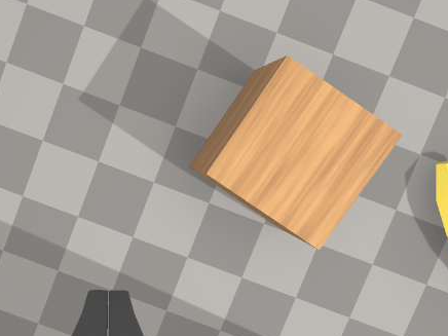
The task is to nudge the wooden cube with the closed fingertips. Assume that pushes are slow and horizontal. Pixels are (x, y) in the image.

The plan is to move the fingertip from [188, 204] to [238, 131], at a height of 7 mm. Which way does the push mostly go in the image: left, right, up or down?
up

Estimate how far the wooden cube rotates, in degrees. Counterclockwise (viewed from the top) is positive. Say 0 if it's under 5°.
-19
